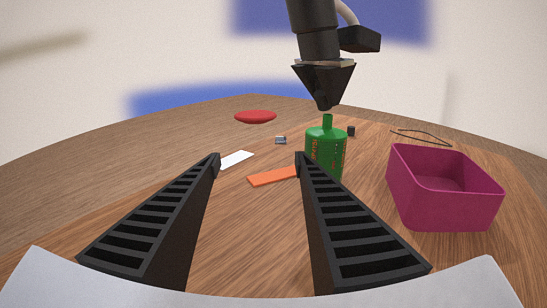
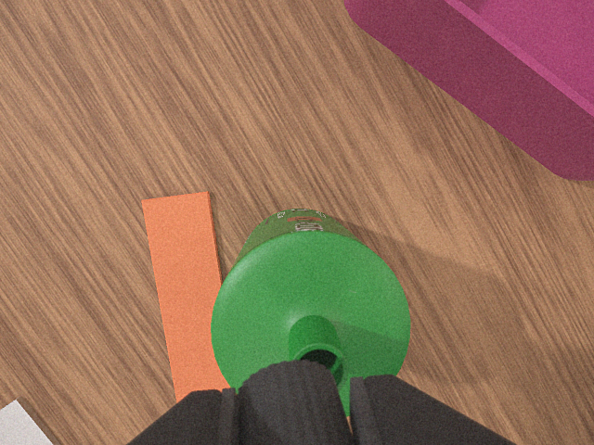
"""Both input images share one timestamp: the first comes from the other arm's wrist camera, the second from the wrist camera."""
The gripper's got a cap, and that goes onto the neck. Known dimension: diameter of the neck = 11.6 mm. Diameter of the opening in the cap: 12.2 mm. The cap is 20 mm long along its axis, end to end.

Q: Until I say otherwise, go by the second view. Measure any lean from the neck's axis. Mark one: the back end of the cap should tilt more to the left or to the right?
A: left
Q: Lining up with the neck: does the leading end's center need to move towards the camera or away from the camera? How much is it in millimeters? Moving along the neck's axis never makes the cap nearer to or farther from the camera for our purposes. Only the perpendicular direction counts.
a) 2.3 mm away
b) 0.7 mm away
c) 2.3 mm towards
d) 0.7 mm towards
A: b
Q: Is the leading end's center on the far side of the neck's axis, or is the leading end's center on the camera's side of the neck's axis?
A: camera's side
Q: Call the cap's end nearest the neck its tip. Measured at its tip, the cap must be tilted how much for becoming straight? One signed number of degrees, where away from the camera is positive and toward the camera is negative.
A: +28°
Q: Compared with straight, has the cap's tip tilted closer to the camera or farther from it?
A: Closer to the camera.
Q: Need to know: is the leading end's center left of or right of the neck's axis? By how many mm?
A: left, 6.5 mm
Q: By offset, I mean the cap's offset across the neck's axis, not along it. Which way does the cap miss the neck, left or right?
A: left
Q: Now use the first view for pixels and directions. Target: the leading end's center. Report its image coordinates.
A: (325, 106)
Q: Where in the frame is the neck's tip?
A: (328, 114)
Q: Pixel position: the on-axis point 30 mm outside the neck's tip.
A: (329, 88)
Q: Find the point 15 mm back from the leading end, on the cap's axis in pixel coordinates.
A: (322, 96)
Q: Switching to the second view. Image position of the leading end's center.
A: (286, 392)
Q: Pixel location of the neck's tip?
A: (319, 372)
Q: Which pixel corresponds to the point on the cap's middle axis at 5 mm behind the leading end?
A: (291, 419)
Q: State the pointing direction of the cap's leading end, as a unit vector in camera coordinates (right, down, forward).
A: [-0.20, -0.54, 0.81]
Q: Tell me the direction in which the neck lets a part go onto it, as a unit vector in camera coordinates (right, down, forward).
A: [-0.04, -0.12, 0.99]
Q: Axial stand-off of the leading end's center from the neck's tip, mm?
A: 7.4 mm
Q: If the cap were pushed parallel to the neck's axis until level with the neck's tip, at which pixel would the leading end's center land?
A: (285, 372)
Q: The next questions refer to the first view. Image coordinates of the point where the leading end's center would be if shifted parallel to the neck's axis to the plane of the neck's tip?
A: (324, 113)
